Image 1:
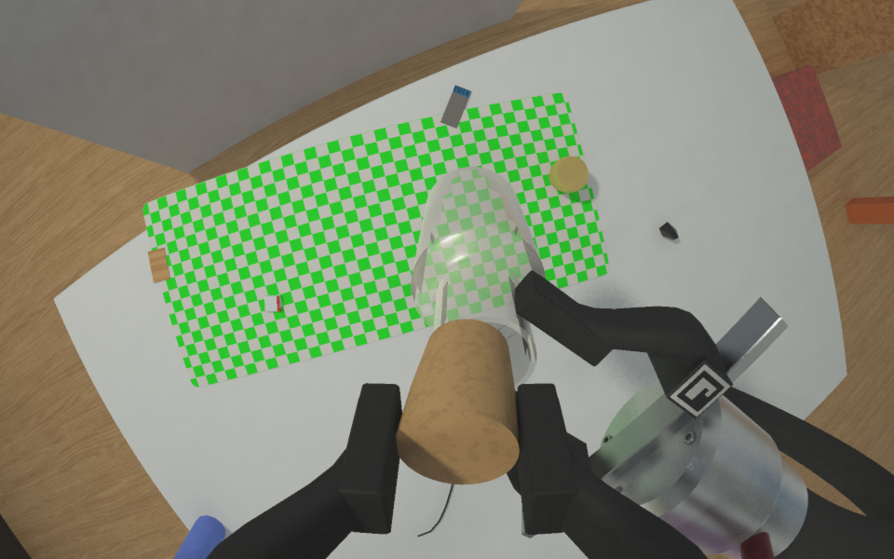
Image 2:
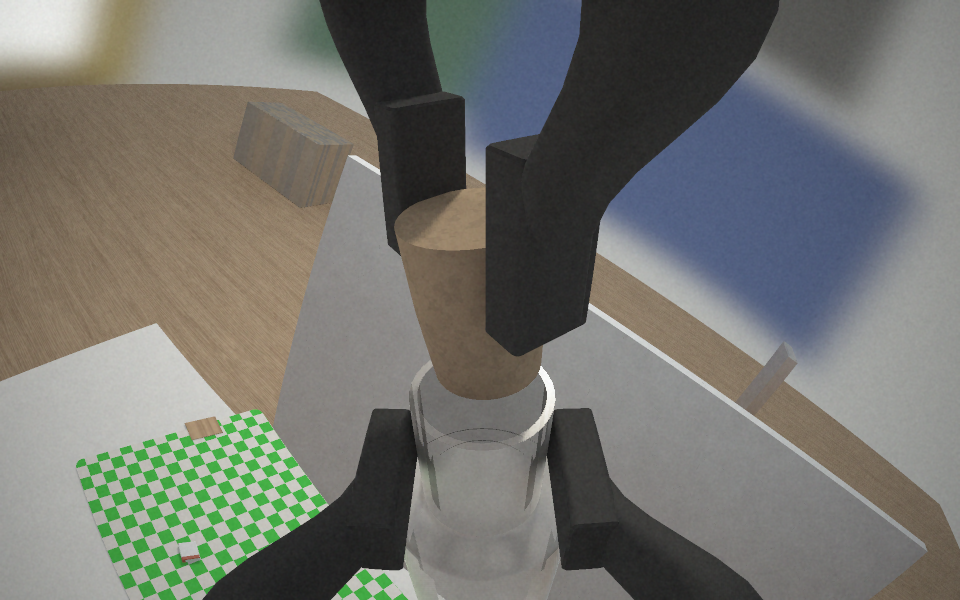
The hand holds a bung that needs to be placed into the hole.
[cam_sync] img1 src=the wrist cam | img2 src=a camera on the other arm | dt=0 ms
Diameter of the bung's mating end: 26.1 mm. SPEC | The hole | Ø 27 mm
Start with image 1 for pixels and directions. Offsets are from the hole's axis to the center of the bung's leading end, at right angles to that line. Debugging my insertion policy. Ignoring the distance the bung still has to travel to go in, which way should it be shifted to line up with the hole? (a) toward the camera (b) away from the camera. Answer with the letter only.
b
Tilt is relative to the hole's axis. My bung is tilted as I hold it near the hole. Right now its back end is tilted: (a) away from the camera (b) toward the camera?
a
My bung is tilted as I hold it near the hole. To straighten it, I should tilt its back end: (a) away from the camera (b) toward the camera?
b
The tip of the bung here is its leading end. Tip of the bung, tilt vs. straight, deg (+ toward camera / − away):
2.6°
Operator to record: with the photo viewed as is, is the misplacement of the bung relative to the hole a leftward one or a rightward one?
Leftward
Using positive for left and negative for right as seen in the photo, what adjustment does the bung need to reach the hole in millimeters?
-4.5 mm
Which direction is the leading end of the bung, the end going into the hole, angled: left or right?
right
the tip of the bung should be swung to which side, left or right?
left
